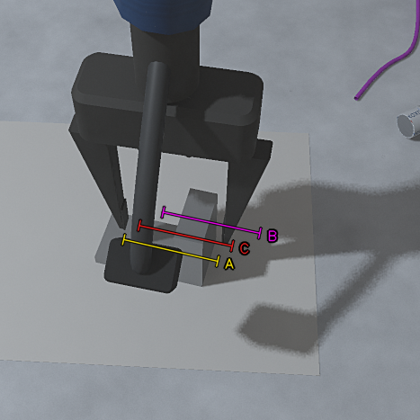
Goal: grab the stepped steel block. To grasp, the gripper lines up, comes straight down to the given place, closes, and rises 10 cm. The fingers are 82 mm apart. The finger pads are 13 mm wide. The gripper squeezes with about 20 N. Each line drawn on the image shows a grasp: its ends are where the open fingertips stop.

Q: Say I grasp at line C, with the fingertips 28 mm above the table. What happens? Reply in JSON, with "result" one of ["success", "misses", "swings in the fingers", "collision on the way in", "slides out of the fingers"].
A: {"result": "success"}
